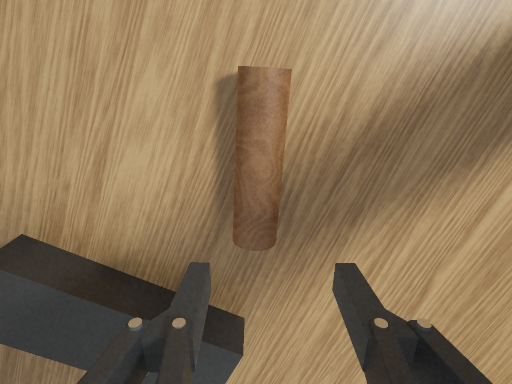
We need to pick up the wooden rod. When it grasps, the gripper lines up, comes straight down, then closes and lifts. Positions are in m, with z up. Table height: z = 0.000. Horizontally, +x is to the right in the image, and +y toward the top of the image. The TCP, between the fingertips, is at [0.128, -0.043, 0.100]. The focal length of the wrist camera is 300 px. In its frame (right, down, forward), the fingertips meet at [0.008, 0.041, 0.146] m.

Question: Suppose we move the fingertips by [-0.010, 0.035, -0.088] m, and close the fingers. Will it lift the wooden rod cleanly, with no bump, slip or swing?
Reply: Yes.

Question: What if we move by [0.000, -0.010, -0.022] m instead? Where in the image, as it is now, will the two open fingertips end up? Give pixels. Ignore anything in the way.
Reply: [216, 266] and [322, 267]

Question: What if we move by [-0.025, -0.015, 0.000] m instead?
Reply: [162, 301] and [281, 302]
